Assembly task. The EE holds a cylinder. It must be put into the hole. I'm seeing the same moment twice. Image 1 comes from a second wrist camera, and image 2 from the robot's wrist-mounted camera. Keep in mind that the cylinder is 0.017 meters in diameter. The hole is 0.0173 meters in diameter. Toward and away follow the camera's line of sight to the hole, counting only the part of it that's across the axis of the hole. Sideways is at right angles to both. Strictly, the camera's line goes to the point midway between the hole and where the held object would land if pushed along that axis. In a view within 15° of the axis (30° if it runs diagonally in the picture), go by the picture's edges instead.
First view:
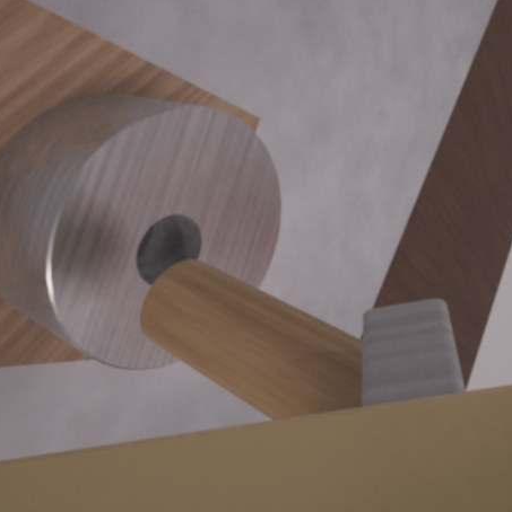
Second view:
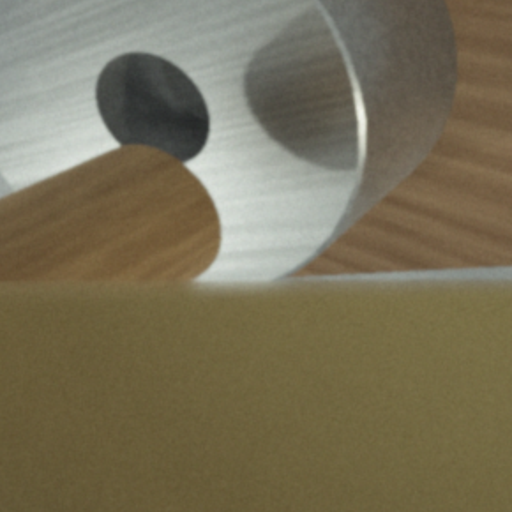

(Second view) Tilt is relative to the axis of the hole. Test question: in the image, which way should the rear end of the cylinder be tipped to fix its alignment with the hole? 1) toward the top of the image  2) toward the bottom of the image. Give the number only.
2
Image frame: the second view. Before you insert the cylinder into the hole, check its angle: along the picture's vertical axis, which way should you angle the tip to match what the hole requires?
Up
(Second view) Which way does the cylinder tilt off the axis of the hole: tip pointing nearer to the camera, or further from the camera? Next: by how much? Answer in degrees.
Further, 5°
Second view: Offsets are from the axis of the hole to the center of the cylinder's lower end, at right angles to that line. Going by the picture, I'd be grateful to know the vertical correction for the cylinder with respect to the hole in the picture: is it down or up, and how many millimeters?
Up, 10.9 mm
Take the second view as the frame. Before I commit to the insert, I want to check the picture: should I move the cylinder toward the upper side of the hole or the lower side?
Move it toward the upper side in the picture.
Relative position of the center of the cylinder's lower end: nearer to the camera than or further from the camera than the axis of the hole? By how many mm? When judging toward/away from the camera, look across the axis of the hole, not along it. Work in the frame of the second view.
Nearer, 3.7 mm
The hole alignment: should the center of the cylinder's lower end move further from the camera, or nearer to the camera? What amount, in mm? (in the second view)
Further, 3.7 mm
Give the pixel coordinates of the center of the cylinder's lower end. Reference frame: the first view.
(179, 300)
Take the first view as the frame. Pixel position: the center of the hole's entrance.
(171, 250)
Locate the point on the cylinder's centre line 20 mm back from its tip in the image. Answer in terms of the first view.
(255, 343)
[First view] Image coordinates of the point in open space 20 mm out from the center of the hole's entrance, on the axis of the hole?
(230, 274)
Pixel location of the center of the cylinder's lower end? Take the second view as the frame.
(149, 212)
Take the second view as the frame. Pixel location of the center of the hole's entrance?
(149, 108)
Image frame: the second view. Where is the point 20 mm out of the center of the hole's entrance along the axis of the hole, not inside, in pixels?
(67, 152)
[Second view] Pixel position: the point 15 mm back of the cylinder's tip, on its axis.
(83, 248)
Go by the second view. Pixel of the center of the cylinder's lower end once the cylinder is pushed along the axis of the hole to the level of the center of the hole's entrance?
(222, 164)
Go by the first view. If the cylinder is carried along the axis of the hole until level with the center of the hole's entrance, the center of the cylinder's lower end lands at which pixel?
(124, 275)
